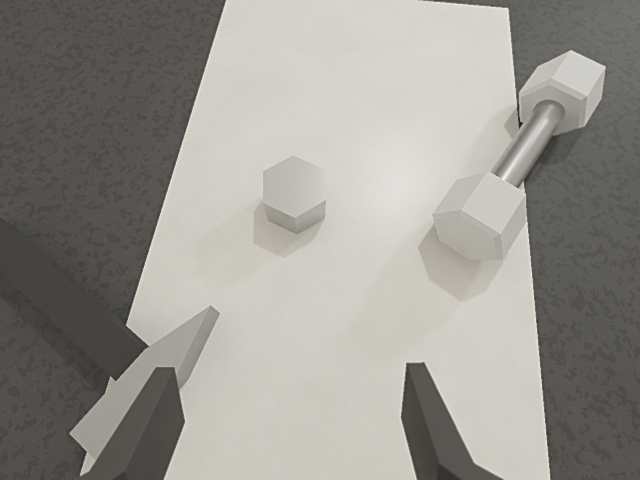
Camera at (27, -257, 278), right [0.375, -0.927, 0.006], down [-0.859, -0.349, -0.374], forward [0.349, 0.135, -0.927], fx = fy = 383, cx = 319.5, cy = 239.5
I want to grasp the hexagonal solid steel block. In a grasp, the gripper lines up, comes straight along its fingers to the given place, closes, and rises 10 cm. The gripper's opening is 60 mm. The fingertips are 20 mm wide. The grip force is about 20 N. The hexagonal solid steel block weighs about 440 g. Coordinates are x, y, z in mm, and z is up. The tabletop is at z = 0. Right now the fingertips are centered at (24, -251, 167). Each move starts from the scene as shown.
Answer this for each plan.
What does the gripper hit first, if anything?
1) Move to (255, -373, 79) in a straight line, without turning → Nothing
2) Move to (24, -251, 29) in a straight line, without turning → Nothing
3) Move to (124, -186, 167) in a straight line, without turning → Nothing
